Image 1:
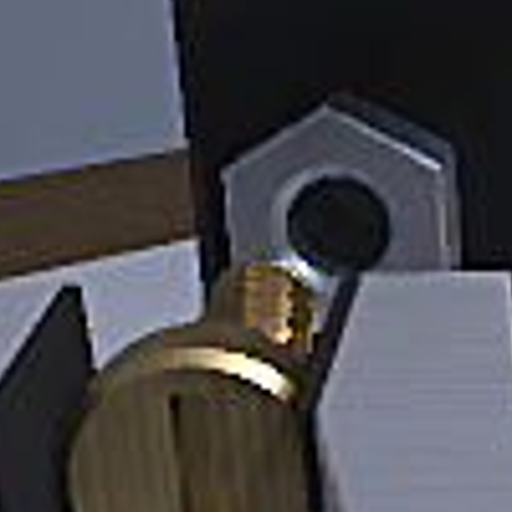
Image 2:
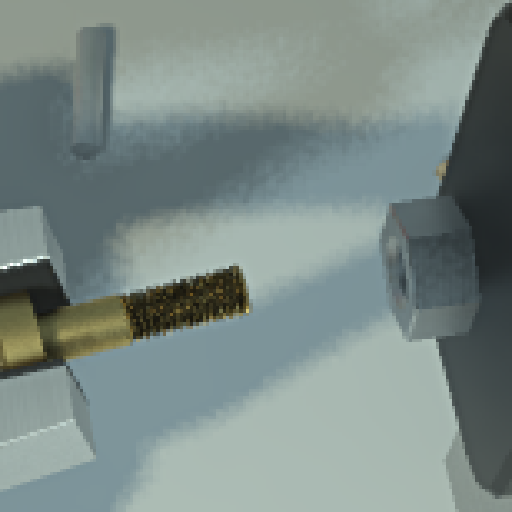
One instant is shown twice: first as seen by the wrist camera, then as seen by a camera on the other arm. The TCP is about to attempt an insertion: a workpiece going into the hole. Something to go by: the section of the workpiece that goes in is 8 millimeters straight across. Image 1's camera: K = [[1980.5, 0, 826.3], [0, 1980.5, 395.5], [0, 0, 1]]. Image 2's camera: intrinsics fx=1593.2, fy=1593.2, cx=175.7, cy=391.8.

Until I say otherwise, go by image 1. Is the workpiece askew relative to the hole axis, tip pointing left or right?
Left
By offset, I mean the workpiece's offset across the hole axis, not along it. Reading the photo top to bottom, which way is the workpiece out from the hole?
Toward the bottom
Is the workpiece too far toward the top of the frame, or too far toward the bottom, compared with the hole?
Too far toward the bottom
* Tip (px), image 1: x=263, y=310
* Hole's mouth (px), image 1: x=336, y=229
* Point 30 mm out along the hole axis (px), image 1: x=264, y=322
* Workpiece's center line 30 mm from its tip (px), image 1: x=213, y=441
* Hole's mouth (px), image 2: x=396, y=273
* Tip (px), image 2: x=243, y=289
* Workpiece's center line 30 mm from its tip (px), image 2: x=46, y=338
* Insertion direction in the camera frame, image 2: [0.99, -0.15, 0.08]
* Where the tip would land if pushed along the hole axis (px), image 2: x=393, y=267
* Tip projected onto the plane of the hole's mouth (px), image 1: x=318, y=241
